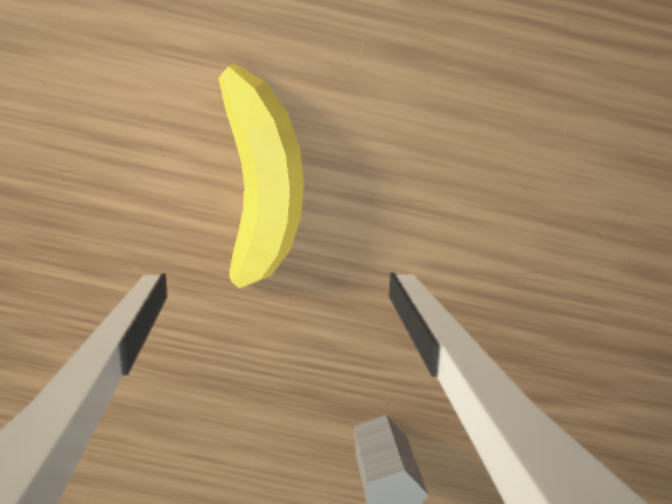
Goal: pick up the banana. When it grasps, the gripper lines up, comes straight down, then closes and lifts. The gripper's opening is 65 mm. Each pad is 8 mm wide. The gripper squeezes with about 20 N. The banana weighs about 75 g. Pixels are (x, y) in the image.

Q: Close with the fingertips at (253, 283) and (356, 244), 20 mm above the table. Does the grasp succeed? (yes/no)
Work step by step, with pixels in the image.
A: Way in: a finger hits the banana at (250, 278).
Answer: no
